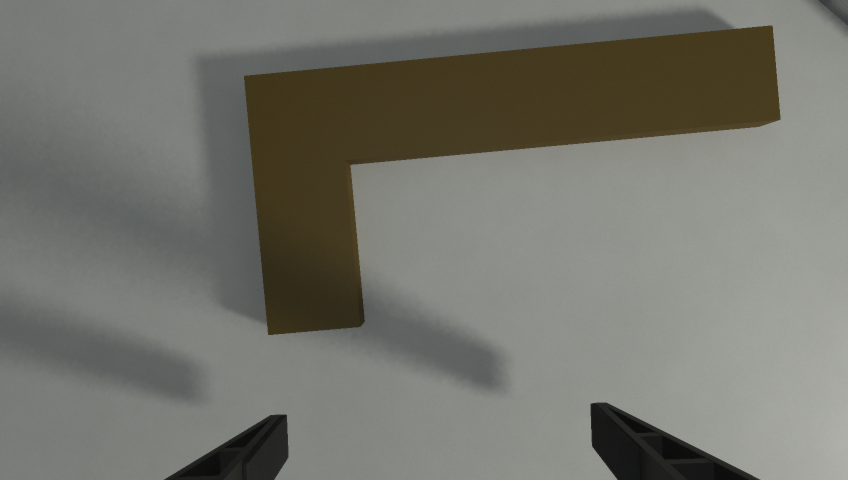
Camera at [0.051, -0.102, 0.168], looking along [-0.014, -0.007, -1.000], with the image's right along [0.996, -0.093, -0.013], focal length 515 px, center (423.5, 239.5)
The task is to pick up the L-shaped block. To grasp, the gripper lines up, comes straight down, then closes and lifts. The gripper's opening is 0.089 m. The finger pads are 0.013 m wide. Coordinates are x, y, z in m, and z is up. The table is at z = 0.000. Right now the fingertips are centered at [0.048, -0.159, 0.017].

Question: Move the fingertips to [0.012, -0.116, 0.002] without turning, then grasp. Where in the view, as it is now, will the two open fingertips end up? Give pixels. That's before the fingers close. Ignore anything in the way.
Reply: [176, 294] and [451, 283]

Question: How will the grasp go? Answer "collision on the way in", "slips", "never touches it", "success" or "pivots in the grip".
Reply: success
